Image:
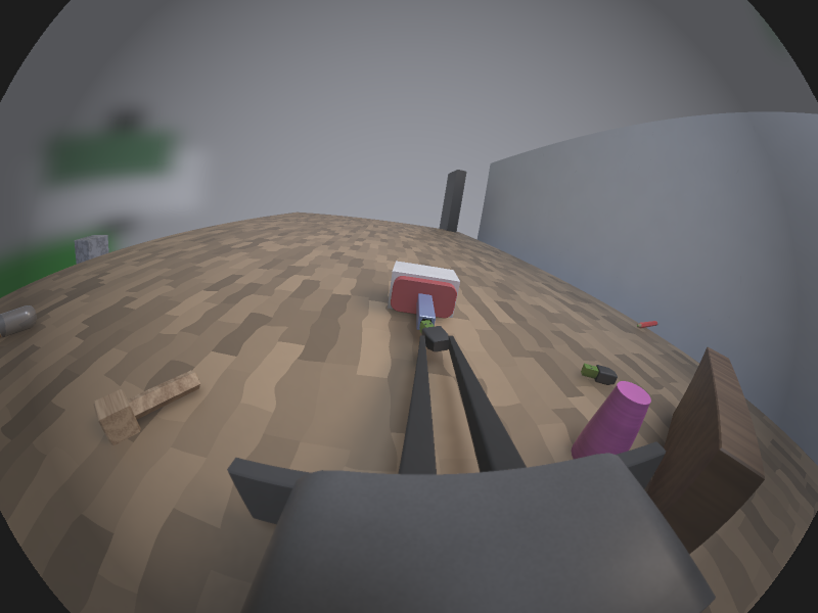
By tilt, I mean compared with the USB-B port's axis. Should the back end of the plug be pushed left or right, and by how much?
Left, 18°
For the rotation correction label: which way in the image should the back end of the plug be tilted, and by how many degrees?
Left, 18°
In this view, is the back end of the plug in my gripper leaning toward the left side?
No
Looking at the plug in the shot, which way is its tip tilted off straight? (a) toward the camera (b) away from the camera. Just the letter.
a
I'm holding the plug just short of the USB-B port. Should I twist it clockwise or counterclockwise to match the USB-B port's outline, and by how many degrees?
Clockwise, 9 degrees.
